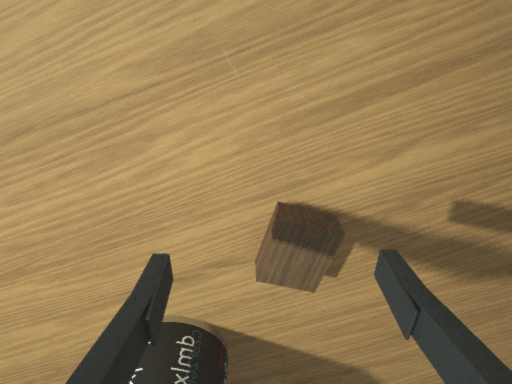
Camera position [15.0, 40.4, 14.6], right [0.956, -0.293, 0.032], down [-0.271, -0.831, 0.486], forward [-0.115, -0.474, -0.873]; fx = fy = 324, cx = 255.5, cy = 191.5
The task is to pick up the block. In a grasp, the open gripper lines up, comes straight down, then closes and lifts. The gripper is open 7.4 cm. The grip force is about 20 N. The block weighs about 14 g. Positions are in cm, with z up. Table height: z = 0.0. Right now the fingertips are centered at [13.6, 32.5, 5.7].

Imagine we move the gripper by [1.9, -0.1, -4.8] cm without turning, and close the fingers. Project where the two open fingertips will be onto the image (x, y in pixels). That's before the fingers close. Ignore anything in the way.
[229, 190] and [381, 188]

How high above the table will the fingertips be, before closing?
0.9 cm

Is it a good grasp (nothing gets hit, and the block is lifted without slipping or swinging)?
No.
